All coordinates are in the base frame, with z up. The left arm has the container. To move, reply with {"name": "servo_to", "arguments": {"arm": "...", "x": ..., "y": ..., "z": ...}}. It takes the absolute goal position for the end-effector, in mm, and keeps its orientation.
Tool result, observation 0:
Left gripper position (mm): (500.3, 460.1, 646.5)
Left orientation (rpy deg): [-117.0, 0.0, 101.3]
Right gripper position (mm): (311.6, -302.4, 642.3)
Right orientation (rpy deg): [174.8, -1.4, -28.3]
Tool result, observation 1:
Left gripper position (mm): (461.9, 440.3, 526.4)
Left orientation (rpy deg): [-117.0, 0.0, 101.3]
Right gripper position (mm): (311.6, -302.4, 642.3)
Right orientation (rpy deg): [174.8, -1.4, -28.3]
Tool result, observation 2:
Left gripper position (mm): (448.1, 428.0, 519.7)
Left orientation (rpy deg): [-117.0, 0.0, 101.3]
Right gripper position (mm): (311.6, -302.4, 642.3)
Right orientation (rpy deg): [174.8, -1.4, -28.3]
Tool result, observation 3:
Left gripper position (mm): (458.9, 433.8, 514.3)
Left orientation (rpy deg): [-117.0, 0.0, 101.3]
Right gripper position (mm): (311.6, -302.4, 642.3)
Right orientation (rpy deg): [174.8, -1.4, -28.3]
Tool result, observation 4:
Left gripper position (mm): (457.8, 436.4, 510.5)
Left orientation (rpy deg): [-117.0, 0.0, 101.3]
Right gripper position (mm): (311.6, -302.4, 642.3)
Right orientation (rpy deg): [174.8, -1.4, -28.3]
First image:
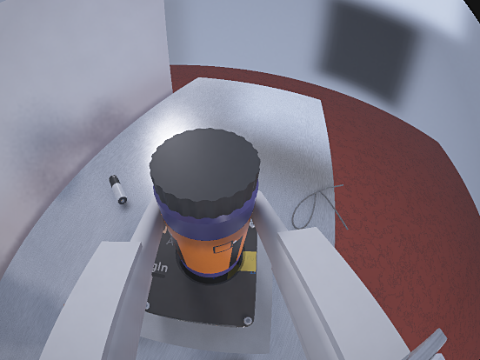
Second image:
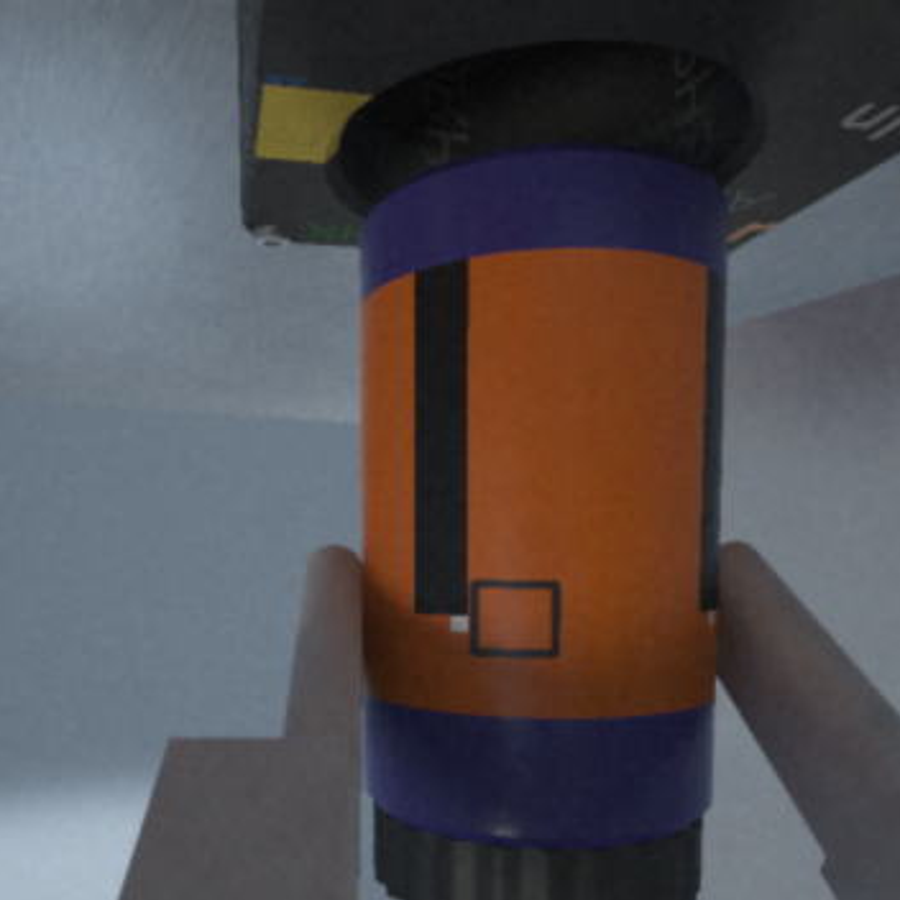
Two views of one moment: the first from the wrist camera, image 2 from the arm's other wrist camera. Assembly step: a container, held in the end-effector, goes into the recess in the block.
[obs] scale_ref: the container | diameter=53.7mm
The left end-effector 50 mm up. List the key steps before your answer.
Now at (457.8, 436.4, 510.5)
Move by (0.0, 0.0, 50.0)
x: 457.8 + 0.0 = 457.8
y: 436.4 + 0.0 = 436.4
z: 510.5 + 50.0 = 560.5
Answer: {"name": "servo_to", "arguments": {"arm": "left", "x": 457.8, "y": 436.4, "z": 560.5}}

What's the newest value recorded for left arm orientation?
[-117.0, 0.0, 101.3]
